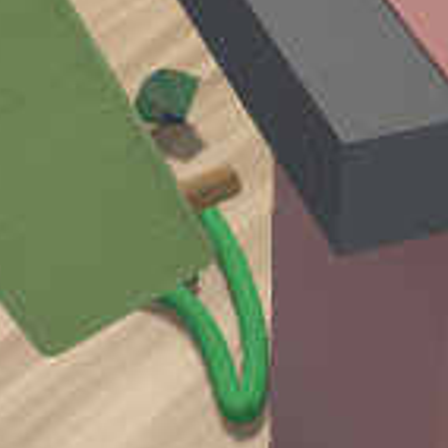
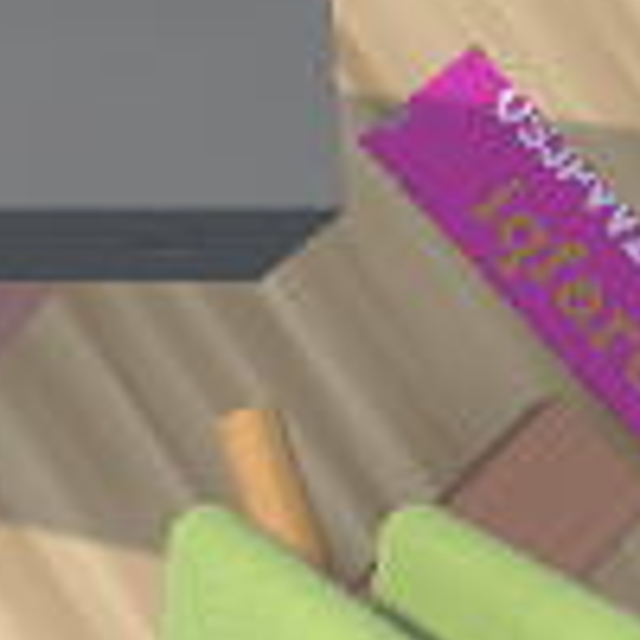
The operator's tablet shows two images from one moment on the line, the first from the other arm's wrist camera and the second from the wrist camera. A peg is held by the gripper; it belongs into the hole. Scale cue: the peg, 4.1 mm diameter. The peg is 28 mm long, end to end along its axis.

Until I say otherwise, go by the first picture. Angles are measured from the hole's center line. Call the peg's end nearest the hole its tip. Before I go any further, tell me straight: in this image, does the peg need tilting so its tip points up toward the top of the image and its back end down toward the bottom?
No

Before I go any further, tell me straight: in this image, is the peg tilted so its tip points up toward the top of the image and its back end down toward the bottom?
Yes

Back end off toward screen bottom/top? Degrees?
Toward screen bottom, 9°

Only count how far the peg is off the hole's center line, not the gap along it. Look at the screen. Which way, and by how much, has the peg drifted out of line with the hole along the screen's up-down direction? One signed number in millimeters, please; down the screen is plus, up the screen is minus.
+0.6 mm

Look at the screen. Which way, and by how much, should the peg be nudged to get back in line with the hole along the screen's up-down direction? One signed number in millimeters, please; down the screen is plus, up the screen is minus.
-0.6 mm

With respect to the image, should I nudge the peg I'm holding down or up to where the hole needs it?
up

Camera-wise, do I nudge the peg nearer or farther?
farther

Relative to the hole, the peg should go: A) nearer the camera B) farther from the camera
B

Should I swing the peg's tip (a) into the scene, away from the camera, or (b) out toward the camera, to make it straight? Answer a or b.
b

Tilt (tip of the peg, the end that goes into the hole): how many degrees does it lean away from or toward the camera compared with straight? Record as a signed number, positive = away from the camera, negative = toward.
12°

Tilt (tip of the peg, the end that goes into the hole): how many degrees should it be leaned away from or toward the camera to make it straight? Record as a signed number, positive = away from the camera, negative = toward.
-12°
